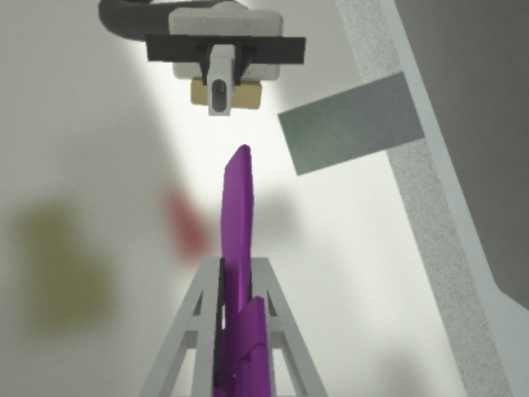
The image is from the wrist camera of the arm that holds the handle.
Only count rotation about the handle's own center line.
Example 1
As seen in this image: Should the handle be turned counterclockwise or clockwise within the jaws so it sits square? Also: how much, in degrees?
counterclockwise, 32 degrees

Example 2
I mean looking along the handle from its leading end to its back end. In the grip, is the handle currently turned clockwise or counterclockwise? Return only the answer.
counterclockwise

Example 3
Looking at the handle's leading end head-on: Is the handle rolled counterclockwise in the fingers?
yes
